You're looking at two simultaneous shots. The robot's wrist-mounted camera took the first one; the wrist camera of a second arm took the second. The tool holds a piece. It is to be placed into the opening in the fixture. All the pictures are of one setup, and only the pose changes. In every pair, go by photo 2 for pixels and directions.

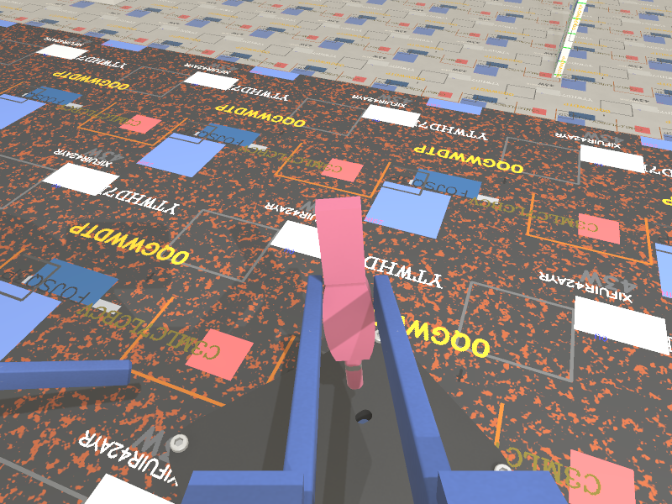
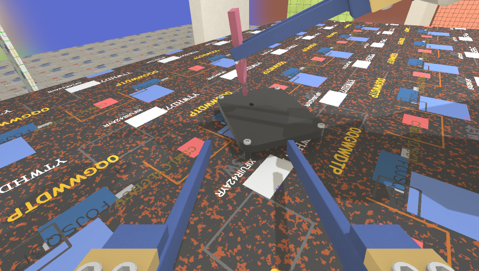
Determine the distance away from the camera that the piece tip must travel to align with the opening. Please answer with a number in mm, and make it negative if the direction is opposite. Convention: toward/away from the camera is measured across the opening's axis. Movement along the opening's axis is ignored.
2
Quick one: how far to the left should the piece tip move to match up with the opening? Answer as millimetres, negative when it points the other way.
-6
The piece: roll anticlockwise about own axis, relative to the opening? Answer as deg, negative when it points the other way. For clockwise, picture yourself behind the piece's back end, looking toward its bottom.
-33.1
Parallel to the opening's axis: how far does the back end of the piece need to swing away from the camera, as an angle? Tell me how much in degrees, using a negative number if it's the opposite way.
4.9
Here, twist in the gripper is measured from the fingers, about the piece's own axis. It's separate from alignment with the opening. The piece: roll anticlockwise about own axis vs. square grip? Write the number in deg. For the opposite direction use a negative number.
-0.2
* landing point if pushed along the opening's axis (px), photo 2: (245, 105)

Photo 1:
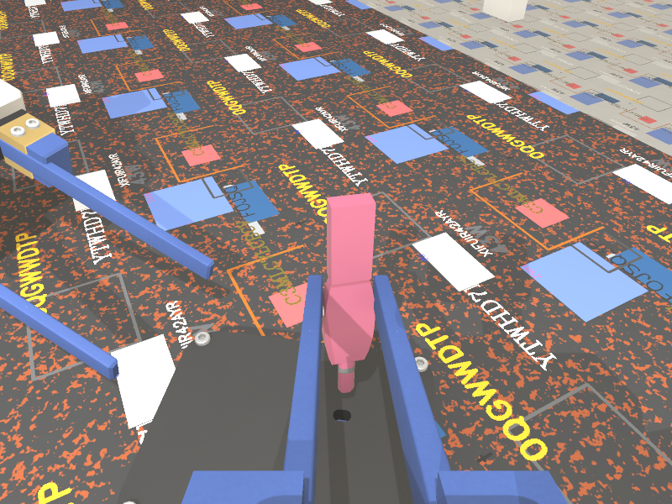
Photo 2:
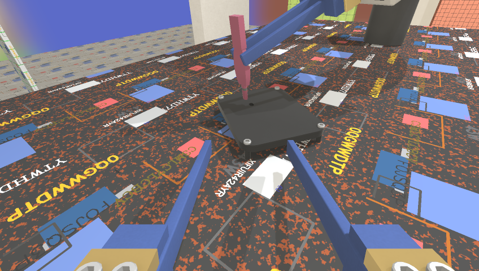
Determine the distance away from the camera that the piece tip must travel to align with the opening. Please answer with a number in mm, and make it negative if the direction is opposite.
2
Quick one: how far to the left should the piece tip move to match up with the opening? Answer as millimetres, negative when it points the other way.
-6
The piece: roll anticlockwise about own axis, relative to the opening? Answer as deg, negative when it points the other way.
20.9
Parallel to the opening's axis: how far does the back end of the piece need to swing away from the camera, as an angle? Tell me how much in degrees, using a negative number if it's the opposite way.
2.5
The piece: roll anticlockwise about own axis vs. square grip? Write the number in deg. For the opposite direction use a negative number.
12.7
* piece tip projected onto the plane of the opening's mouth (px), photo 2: (245, 105)

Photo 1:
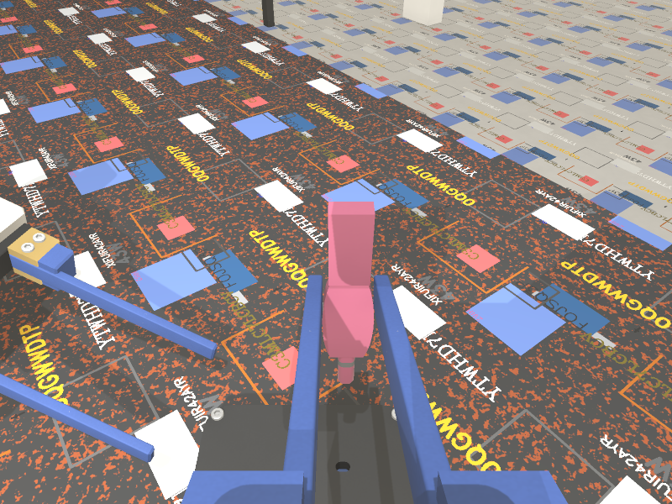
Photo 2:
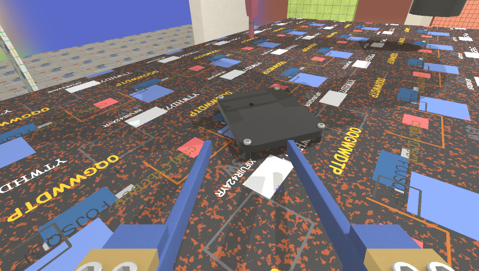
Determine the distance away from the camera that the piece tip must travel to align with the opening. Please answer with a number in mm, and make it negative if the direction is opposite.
0
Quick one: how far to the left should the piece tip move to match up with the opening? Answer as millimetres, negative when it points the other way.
0
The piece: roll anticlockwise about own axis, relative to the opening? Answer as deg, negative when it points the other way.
0.0
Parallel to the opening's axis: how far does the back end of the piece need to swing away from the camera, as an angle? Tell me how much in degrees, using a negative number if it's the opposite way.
0.0
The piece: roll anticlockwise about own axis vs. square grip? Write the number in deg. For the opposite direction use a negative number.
0.0
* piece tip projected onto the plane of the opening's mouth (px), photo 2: (251, 104)

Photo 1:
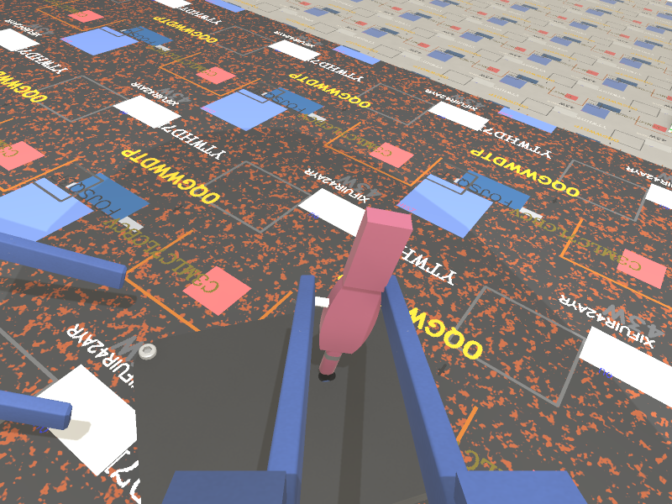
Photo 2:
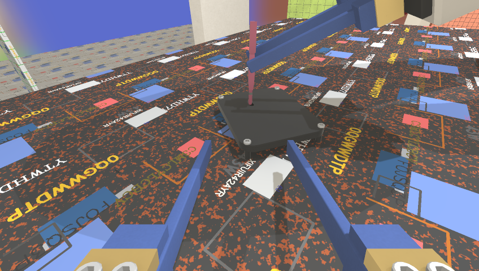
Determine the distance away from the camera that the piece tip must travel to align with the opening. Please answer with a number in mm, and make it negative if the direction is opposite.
1
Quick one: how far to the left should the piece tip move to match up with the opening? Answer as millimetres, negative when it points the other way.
-1
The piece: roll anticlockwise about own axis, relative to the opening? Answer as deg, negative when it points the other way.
-18.6
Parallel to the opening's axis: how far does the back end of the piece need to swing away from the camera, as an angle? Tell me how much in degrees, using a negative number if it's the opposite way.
-7.1
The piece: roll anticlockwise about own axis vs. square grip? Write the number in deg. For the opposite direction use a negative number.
-0.5
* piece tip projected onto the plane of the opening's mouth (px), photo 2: (250, 104)

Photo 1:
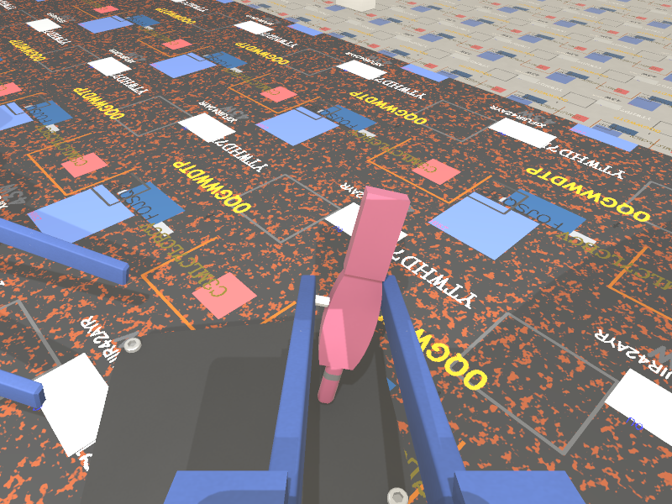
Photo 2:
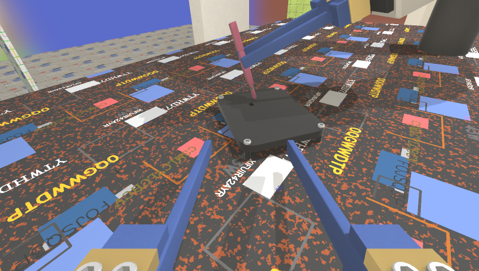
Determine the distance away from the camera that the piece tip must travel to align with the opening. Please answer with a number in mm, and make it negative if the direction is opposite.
-11
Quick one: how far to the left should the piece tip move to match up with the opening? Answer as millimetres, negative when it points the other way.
4
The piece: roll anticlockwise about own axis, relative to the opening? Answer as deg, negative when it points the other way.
-6.6
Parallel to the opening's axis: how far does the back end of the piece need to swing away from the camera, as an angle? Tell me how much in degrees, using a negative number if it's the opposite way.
-10.1
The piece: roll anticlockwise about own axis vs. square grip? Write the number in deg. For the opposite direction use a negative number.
2.0
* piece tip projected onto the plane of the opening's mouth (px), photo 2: (254, 99)
